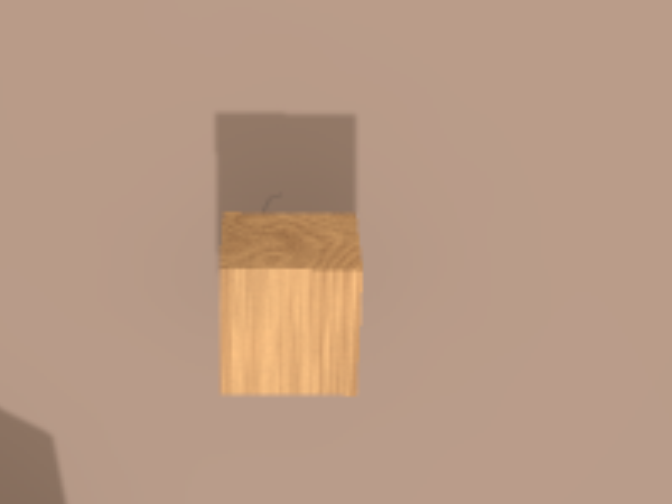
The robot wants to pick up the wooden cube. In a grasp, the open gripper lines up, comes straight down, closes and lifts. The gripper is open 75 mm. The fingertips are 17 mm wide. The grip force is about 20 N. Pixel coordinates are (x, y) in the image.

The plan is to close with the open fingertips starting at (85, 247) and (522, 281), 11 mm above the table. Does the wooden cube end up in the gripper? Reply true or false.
true
